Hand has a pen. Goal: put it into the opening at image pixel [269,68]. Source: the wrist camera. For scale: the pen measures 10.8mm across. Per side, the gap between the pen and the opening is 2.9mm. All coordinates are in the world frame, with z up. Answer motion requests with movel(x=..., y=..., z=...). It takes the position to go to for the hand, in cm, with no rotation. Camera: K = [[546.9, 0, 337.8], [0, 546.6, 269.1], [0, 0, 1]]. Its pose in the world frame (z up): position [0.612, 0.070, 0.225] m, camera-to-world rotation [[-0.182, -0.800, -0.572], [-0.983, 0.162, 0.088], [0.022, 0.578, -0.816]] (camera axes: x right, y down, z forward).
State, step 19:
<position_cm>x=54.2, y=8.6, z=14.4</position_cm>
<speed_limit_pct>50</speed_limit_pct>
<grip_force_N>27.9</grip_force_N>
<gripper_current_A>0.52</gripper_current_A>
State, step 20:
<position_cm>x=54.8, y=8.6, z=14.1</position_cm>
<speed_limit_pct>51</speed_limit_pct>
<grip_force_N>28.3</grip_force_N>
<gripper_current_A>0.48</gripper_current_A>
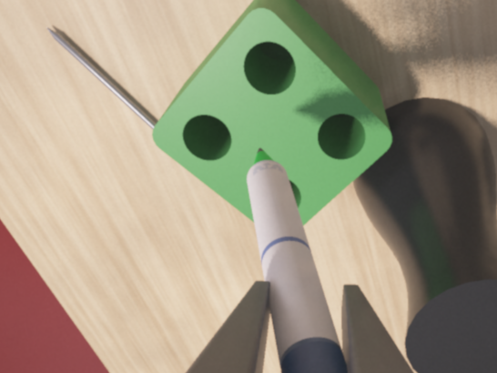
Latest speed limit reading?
51%
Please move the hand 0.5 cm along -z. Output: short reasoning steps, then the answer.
Now at x=54.8, y=8.6, z=14.1
Move by x=0.0, y=0.0, z=-0.5
x: 54.8 + 0.0 = 54.8
y: 8.6 + 0.0 = 8.6
z: 14.1 - 0.5 = 13.6
Answer: movel(x=54.8, y=8.6, z=13.6)
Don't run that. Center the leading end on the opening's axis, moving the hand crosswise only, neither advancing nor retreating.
movel(x=56.2, y=8.2, z=14.1)
